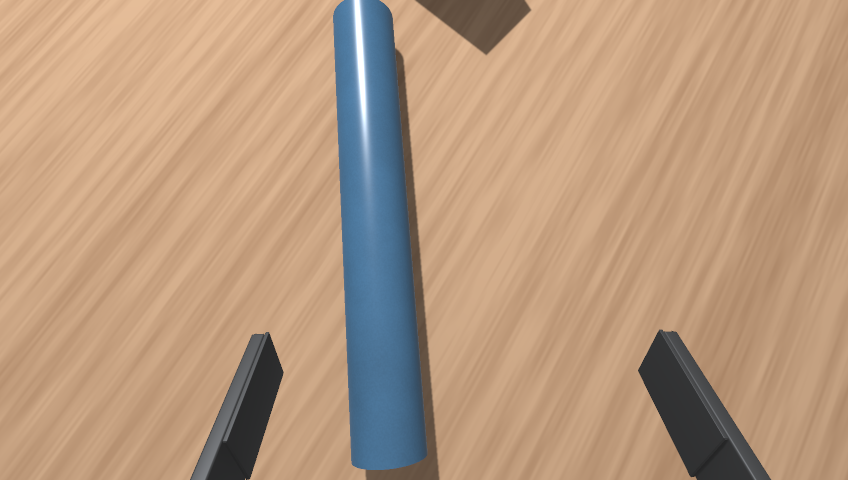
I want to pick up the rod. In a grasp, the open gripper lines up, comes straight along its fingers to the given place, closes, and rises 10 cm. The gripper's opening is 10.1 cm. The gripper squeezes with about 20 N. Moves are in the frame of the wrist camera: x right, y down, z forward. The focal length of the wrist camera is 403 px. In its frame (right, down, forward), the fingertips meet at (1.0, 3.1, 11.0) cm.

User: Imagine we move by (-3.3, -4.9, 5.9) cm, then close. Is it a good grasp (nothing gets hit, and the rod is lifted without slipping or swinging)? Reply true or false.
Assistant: false

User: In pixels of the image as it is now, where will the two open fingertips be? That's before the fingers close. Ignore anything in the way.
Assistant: (250, 197) and (491, 195)

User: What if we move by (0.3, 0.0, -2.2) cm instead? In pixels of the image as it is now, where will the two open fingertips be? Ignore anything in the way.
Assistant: (253, 381) and (716, 378)

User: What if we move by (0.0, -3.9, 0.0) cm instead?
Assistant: (277, 210) and (646, 207)
